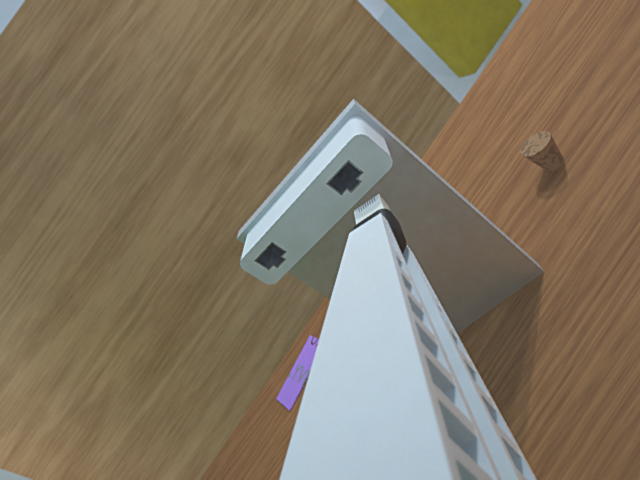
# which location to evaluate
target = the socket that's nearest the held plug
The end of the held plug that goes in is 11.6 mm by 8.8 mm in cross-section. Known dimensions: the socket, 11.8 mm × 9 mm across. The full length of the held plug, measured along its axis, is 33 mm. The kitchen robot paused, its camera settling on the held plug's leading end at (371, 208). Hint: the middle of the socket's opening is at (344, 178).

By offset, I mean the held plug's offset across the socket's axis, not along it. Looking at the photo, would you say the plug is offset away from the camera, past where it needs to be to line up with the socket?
Yes
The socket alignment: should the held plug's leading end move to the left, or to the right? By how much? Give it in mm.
Left, 7.9 mm
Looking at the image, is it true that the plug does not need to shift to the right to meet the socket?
Yes
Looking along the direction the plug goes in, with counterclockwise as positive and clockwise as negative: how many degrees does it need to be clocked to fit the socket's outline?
12°
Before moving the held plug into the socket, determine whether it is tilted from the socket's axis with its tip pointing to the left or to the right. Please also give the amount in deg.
Left, 1°
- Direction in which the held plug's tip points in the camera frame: [-0.02, -0.52, 0.85]
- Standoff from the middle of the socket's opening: 9.9 mm
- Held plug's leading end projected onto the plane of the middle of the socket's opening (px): (368, 196)
